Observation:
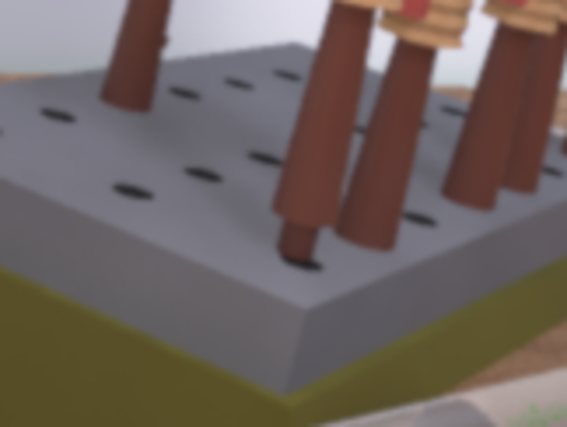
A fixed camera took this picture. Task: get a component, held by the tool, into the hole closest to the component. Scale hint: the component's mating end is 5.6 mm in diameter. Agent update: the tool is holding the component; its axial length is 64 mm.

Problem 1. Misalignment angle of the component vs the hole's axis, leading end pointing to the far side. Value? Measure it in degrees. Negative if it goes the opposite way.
0
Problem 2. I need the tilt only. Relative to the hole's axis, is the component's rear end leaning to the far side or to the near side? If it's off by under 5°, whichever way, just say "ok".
ok
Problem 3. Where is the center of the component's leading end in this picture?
(294, 254)
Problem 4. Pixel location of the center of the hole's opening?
(301, 262)
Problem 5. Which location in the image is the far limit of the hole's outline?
(303, 256)
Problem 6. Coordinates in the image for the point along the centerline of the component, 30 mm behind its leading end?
(341, 57)
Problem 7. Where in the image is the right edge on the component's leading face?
(312, 258)
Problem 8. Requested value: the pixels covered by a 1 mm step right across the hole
7.0
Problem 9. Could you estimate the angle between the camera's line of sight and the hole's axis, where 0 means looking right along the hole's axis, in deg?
73°
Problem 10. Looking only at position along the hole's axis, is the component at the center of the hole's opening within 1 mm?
Yes
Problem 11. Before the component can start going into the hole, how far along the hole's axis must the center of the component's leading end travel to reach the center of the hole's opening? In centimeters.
0.1 cm
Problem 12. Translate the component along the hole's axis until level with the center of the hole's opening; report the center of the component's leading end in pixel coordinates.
(293, 257)
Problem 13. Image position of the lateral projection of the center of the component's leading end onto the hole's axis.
(302, 259)
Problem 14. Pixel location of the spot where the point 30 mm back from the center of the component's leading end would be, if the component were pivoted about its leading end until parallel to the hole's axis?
(346, 58)
